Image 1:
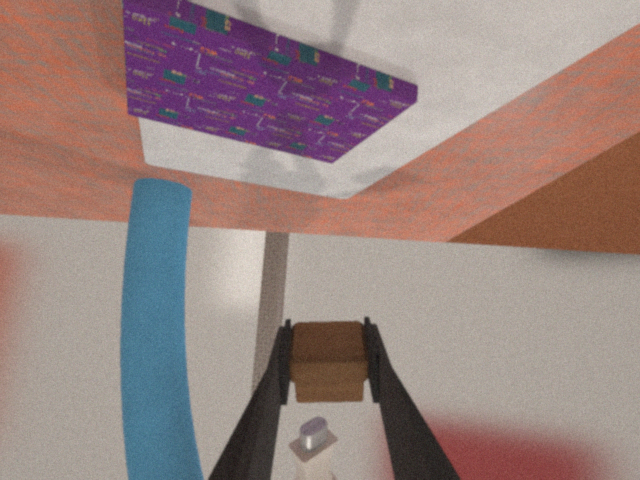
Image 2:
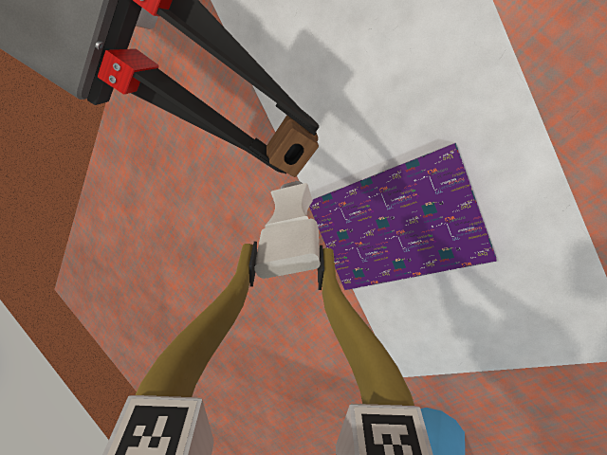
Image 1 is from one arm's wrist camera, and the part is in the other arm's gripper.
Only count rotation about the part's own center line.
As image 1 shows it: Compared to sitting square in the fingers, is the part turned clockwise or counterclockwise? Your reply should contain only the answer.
Clockwise
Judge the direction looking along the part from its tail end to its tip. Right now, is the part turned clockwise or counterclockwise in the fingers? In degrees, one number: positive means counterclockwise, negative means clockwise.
+19
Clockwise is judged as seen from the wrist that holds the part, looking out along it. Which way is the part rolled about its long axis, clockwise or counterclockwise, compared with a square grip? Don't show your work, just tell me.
Counterclockwise
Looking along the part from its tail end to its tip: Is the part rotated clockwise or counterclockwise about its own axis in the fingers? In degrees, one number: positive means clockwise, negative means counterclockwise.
-19
